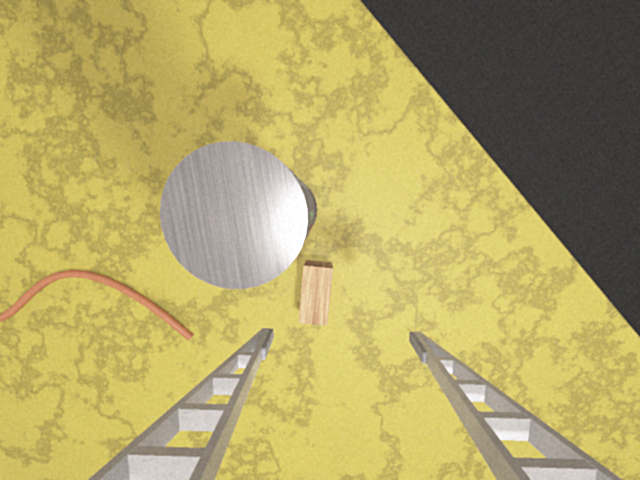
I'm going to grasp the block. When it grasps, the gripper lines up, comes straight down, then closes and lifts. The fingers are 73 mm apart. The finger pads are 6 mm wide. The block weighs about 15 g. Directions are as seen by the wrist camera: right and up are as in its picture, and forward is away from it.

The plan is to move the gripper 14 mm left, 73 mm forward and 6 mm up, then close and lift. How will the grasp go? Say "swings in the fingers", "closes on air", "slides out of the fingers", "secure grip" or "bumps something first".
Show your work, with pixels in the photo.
Open fingertips: (272, 294) and (362, 296)
Their height above the table: 20 mm
Way in: clear.
The fingers overlap it by 3 mm from their tips.
Width at the pads: 23 mm
Once gripped, the pads press on it head-on.
Weight: about 15 g
Center of mass: (316, 291), 1 mm horizontally from the middle of where it's gripped
The pads can hold that.
Answer: secure grip

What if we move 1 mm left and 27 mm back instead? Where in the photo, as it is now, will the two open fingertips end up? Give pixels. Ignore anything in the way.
(260, 354) and (426, 358)

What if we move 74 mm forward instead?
(289, 301) and (378, 303)

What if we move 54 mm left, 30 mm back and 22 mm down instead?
(136, 407) and (305, 411)

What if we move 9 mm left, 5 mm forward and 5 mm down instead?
(259, 338) and (389, 341)

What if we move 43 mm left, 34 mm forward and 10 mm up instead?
(218, 301) and (327, 303)

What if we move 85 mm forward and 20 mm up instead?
(290, 275) and (375, 276)

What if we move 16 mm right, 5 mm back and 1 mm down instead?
(302, 339) and (443, 342)

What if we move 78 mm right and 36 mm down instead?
(418, 399) and (554, 403)
